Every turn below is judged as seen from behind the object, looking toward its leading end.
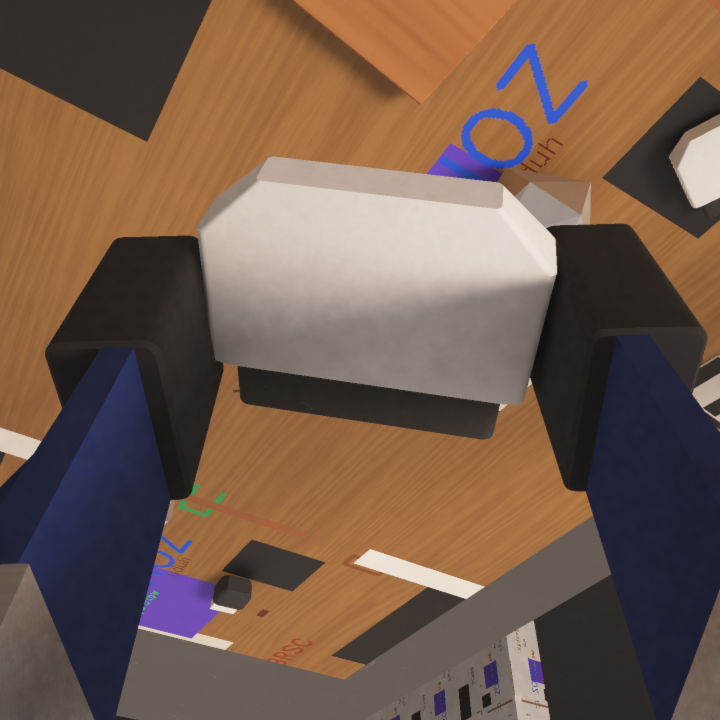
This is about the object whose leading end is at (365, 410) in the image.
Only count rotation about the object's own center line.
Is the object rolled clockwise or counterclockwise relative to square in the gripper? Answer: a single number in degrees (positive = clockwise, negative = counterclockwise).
10
